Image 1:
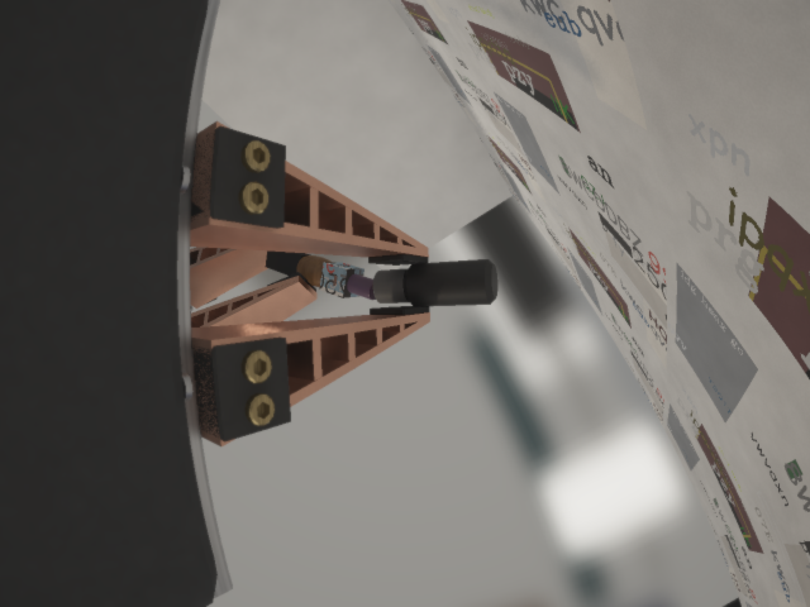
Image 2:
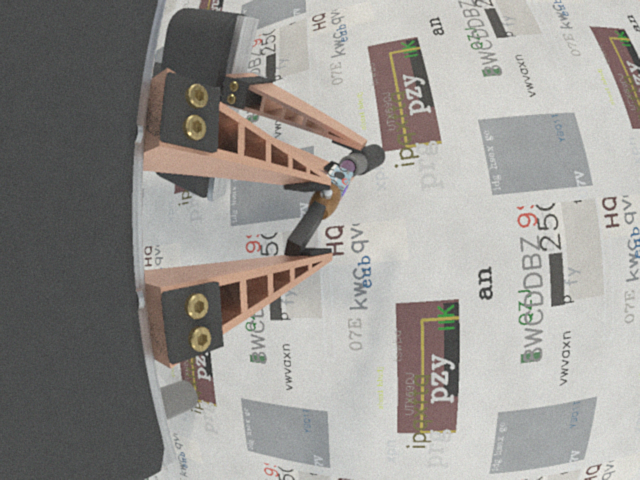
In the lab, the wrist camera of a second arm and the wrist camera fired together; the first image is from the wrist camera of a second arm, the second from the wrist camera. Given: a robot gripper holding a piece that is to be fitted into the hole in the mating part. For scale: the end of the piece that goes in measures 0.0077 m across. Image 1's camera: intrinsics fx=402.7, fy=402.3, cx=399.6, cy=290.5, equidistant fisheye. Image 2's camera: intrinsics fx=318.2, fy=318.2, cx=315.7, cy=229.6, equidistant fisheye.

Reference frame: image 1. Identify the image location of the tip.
(375, 290)
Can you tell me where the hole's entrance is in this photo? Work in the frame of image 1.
(380, 287)
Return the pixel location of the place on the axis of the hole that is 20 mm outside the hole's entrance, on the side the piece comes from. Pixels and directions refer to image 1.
(335, 289)
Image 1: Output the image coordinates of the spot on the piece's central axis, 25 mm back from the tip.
(329, 275)
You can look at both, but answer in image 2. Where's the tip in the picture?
(348, 166)
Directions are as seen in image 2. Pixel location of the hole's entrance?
(348, 167)
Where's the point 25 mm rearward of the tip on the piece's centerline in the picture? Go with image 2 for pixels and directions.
(330, 192)
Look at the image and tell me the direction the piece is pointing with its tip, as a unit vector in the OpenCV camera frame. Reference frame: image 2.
[0.41, -0.65, 0.64]
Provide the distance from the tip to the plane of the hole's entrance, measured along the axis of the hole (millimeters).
2 mm
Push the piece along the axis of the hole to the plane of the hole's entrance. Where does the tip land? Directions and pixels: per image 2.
(350, 165)
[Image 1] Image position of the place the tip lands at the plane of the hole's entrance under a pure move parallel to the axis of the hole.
(380, 290)
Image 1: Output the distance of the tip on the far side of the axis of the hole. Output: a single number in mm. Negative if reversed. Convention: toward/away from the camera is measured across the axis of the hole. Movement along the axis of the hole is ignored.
0
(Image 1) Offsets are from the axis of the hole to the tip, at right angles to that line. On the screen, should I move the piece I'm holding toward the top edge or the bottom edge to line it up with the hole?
top
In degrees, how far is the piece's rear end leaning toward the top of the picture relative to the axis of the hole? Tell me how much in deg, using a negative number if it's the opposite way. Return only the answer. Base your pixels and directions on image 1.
17
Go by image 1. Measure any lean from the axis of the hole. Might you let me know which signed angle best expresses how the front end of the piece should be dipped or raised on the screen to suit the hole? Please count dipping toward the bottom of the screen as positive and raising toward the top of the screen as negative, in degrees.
-17°
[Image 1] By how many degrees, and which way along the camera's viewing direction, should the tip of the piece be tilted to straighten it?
10° away from the camera
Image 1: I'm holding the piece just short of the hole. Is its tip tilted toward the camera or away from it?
Toward the camera.
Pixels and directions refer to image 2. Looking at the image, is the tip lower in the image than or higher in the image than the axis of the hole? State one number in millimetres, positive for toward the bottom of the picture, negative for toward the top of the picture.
0
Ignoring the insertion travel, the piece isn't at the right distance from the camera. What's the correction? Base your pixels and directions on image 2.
Move it farther from the camera.
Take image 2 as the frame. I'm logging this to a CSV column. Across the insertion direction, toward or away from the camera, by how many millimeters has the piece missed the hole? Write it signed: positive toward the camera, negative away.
1
